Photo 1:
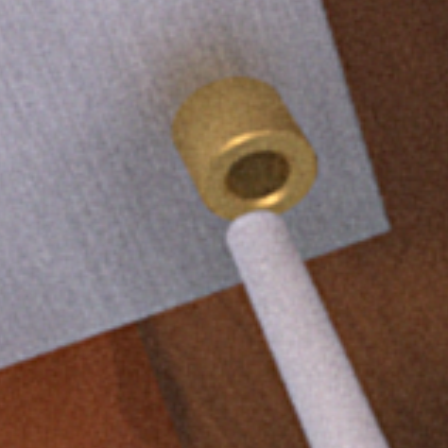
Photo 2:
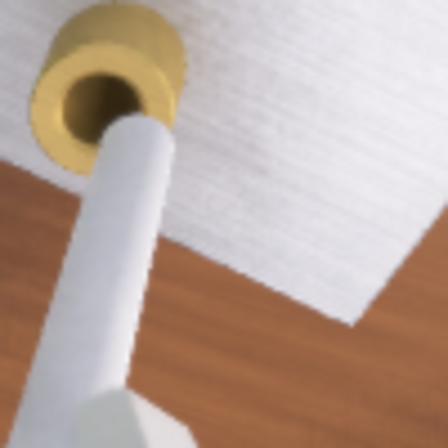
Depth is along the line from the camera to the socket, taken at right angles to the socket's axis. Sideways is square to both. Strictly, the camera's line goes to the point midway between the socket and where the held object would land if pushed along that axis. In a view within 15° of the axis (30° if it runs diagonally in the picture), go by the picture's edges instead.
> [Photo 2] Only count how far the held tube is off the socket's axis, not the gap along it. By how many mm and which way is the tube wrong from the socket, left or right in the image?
4.5 mm right
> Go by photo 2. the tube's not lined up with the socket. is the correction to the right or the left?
to the left
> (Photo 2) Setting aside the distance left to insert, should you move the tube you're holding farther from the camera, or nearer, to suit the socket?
Farther
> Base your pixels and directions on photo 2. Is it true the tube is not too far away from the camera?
Yes
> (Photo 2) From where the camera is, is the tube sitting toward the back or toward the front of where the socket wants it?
front
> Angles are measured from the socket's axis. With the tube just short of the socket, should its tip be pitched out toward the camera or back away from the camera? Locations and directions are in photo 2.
Out toward the camera
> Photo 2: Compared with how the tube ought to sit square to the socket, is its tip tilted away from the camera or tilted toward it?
Away from the camera
